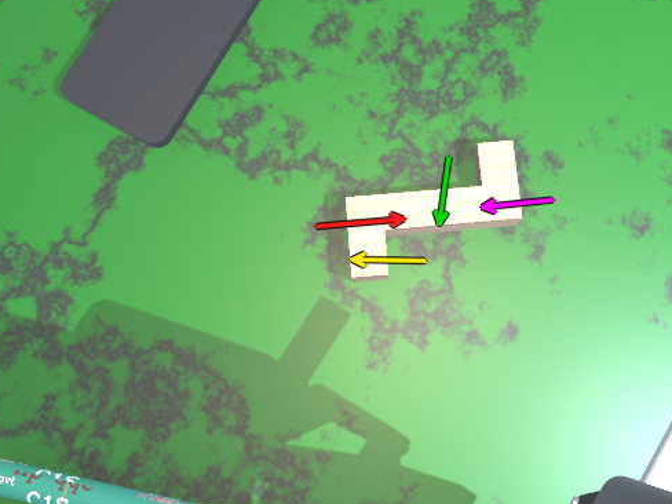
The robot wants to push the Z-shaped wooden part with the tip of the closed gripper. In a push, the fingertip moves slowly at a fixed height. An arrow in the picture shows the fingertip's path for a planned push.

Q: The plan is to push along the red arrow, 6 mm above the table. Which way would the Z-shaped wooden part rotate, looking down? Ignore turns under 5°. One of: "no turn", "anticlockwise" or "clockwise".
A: no turn
